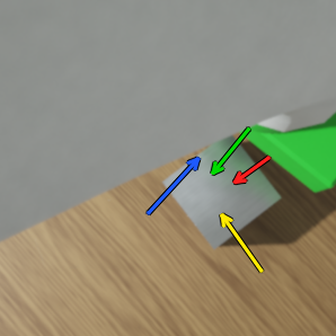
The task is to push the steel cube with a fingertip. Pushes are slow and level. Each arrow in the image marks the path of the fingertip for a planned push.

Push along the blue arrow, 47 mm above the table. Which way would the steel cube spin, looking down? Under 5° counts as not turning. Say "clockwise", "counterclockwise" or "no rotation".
clockwise
